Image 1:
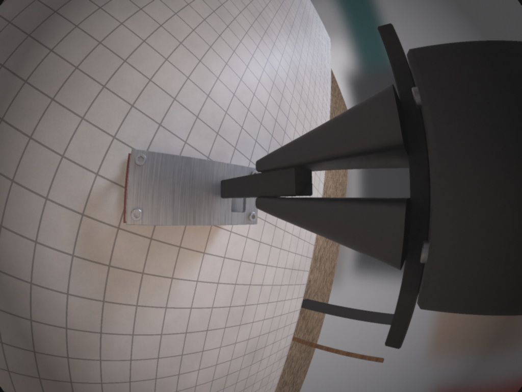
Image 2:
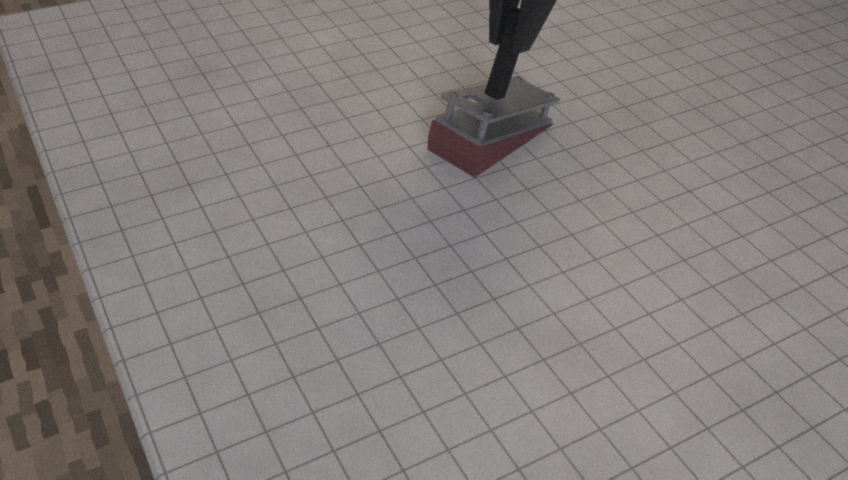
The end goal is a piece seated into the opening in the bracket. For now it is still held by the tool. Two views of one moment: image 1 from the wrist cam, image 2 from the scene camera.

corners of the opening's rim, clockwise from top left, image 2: [461, 96], [472, 93], [485, 100], [474, 103]
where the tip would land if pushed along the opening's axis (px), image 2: [492, 101]

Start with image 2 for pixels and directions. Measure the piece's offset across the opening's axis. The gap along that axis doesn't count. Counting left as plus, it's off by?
-12.7 mm
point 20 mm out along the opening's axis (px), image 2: [481, 70]

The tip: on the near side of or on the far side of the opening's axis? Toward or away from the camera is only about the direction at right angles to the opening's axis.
far side

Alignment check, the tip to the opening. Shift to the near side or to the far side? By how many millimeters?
near side, 4.7 mm
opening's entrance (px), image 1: [238, 203]
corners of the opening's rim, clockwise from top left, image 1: [231, 194], [246, 195], [245, 212], [230, 212]
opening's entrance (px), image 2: [473, 98]
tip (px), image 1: [228, 189]
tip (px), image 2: [494, 95]
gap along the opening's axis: 4.3 mm
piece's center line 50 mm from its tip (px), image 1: [290, 182]
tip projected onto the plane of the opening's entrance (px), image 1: [225, 189]
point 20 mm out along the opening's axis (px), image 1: [257, 204]
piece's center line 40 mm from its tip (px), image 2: [512, 37]

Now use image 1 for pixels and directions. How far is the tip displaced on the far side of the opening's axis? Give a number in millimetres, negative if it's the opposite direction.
-10.2

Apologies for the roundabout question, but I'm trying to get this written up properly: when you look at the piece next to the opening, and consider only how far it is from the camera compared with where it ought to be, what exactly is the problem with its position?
It's too close to the camera

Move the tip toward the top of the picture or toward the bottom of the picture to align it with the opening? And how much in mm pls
down, 9.0 mm
